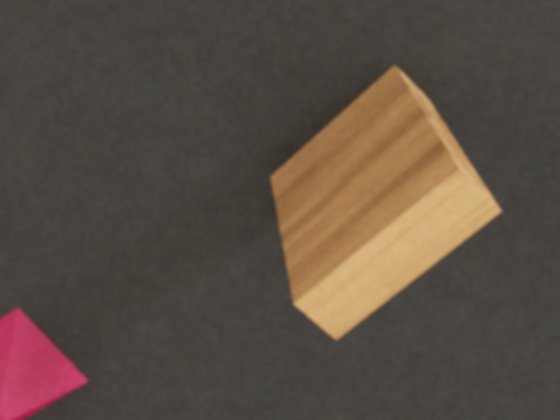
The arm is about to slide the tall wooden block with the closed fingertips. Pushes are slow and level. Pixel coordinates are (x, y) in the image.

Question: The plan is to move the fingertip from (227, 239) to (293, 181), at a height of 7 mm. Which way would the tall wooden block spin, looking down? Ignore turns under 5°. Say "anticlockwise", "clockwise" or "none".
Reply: none
